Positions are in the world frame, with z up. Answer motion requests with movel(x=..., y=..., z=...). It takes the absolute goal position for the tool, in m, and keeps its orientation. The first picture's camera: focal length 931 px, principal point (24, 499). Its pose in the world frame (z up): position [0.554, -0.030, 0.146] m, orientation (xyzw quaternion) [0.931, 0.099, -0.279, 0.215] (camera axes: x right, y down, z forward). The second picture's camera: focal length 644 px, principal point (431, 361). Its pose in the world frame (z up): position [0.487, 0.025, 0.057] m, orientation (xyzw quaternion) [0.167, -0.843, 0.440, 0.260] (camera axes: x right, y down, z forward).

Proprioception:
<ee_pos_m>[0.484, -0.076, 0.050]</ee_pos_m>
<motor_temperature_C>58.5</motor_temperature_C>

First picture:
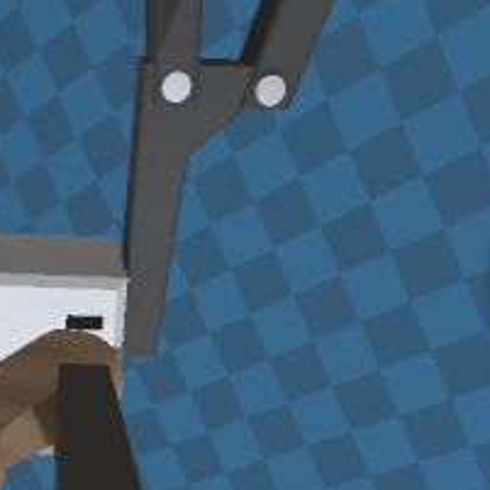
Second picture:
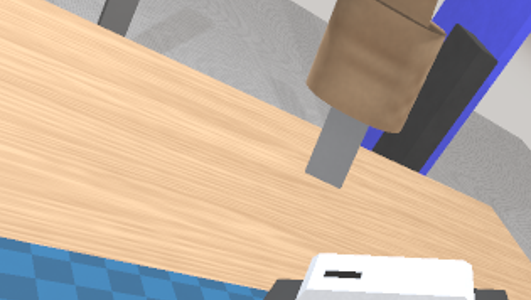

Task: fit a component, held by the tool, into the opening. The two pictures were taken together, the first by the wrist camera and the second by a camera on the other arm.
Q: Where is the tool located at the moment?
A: [0.484, -0.076, 0.050]

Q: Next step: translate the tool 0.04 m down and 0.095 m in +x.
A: movel(x=0.579, y=-0.076, z=0.010)
